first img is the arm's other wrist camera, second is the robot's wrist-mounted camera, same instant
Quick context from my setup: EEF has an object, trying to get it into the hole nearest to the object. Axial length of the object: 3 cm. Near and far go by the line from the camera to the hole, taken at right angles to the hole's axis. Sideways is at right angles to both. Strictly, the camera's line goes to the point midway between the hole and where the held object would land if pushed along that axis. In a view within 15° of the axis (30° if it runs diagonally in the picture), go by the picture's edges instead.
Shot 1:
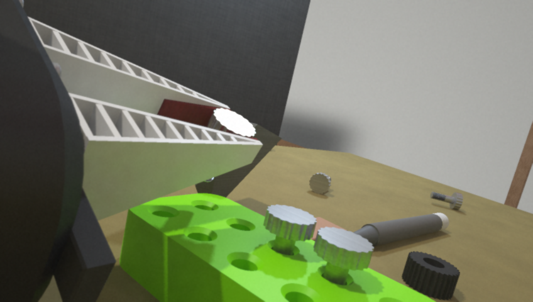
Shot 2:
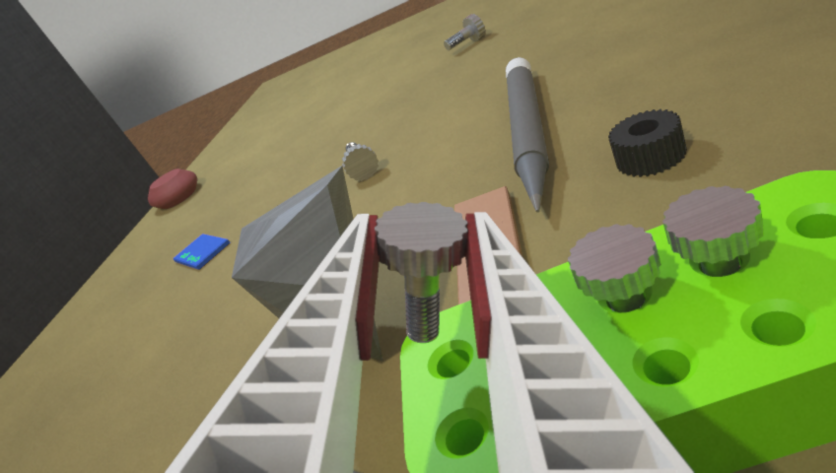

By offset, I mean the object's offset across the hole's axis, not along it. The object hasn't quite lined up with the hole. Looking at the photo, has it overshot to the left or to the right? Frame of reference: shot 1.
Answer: It has overshot to the left.
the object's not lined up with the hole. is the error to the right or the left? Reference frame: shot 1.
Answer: to the left
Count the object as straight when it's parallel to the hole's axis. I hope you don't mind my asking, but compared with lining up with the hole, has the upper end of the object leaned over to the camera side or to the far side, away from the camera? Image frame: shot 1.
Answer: Camera side
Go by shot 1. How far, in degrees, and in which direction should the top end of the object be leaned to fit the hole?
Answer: 15.5° to the left
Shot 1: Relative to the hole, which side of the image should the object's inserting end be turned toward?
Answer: Right
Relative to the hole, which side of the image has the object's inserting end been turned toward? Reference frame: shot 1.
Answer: Left
